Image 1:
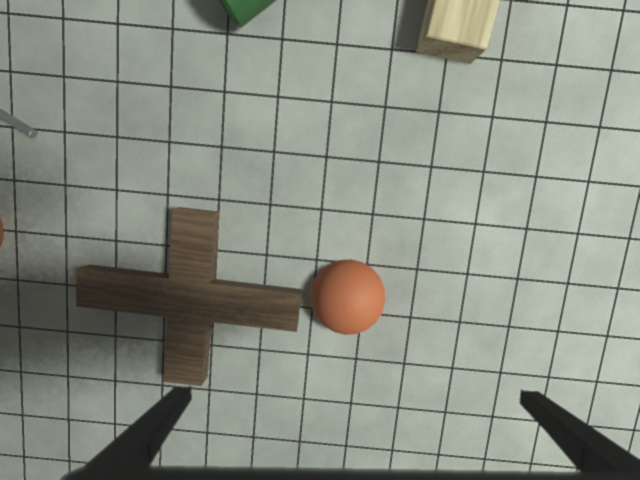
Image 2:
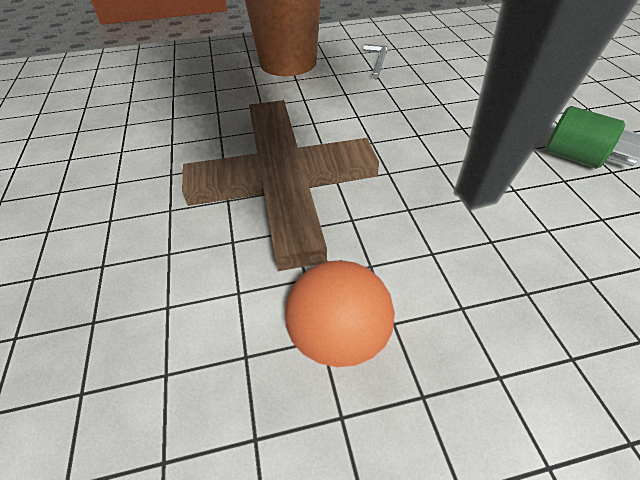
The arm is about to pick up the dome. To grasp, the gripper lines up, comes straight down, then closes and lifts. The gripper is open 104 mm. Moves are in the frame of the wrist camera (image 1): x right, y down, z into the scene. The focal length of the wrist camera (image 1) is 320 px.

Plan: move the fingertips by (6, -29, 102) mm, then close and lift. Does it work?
No

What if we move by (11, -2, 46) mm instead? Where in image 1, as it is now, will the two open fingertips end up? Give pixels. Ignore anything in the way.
(255, 340) and (481, 342)

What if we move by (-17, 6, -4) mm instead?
(131, 416) and (471, 421)

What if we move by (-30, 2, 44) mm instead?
(166, 350) and (393, 352)

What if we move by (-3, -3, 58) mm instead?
(231, 332) and (440, 334)

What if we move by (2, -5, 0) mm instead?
(198, 378) and (525, 381)
